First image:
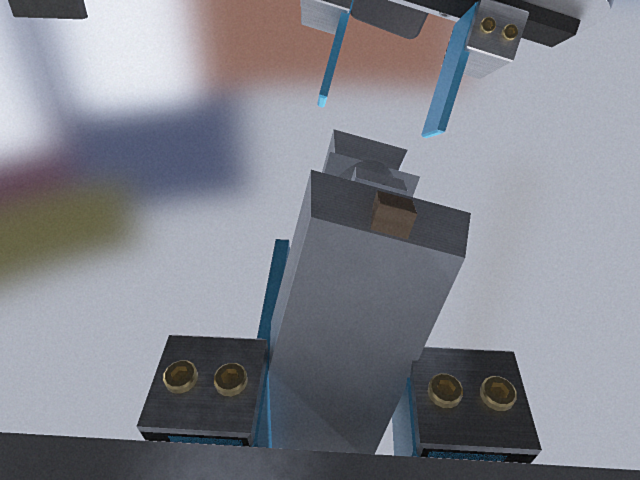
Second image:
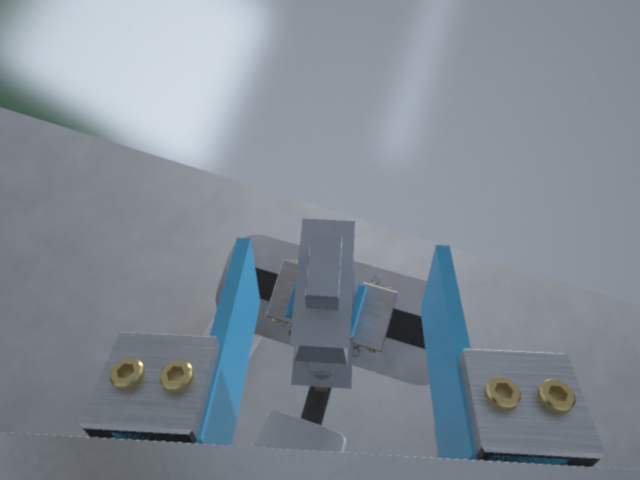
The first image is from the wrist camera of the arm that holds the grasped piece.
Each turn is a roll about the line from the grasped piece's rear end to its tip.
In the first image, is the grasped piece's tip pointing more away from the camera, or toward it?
away
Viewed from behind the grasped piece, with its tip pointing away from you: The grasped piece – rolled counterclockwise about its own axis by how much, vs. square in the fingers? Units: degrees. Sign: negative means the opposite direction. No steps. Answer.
-14
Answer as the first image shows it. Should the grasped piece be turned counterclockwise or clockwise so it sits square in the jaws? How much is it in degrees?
14° counterclockwise
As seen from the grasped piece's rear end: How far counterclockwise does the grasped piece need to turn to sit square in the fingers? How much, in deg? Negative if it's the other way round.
+14
